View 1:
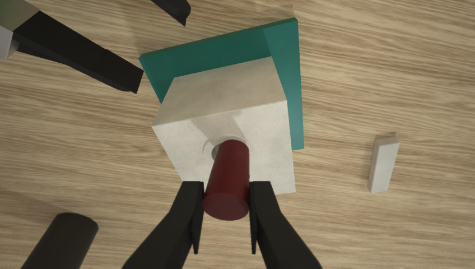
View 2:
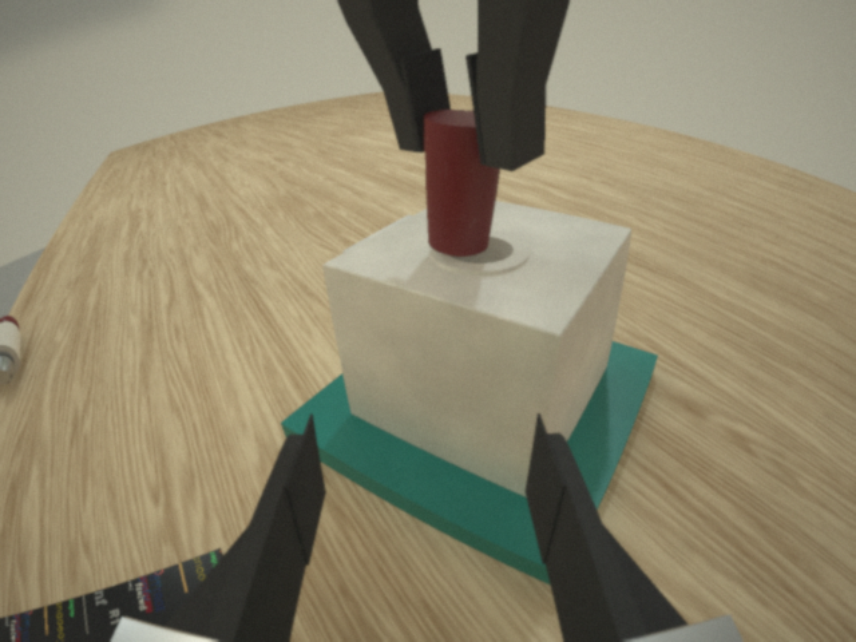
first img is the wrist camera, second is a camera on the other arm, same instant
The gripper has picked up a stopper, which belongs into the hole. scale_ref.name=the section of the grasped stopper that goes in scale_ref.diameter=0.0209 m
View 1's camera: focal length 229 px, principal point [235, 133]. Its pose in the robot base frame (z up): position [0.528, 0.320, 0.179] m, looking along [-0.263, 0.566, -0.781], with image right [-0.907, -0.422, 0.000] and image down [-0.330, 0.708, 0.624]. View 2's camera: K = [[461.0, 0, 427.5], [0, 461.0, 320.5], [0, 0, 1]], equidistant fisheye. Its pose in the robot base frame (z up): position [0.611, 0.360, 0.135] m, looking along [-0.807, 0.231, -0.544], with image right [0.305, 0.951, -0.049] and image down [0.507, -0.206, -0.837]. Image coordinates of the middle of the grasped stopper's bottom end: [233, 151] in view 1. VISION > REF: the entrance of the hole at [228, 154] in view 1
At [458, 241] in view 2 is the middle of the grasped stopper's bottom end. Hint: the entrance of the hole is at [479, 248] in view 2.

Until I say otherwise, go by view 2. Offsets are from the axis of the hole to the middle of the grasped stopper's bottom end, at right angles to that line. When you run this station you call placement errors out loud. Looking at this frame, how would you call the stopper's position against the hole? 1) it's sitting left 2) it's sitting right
1

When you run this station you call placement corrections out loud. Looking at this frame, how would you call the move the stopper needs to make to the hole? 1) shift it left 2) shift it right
2

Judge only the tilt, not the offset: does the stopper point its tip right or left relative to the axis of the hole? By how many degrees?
left, 4°

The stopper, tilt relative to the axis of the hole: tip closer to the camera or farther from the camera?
farther

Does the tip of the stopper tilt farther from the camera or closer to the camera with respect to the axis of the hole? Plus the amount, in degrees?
farther, 4°

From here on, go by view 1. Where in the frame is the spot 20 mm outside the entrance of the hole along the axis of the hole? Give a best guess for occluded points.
[227, 179]

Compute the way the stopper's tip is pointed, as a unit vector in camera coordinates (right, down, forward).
[0.10, -0.62, 0.78]

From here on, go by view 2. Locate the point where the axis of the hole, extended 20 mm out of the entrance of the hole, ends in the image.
[479, 187]

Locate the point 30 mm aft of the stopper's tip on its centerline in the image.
[463, 146]

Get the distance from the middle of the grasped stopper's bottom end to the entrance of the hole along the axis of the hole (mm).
3 mm

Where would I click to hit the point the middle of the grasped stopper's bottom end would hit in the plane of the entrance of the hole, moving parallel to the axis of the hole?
[458, 251]

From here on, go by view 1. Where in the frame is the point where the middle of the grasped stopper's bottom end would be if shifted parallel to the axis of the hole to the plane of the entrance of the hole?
[233, 147]

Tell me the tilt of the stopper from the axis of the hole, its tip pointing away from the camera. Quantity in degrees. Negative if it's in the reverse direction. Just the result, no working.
0
